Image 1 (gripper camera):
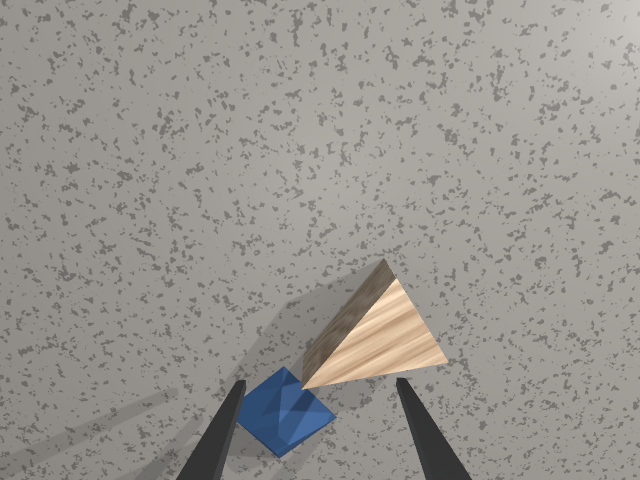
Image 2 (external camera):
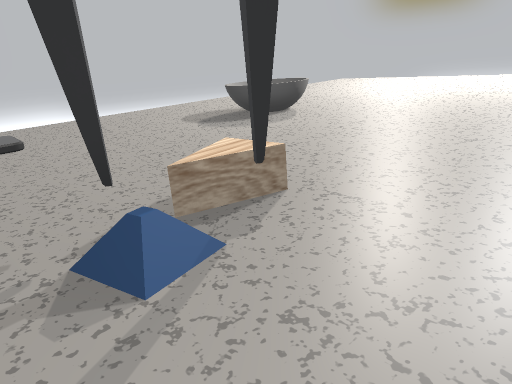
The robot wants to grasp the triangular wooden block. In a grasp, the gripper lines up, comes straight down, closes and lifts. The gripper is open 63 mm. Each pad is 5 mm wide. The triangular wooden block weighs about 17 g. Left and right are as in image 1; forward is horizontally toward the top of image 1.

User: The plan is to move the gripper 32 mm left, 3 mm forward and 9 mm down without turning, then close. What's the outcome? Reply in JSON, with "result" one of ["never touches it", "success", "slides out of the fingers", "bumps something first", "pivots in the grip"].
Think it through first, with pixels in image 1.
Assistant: Open fingertips: [178, 363] and [320, 361]
Their height above the table: 10 mm
Way in: a finger hits the triangular wooden block at [327, 377].
Answer: {"result": "bumps something first"}

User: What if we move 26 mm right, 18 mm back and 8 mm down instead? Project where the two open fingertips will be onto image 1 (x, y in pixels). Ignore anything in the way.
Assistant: [308, 406] and [446, 404]

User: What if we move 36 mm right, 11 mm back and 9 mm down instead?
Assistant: [331, 390] and [470, 388]
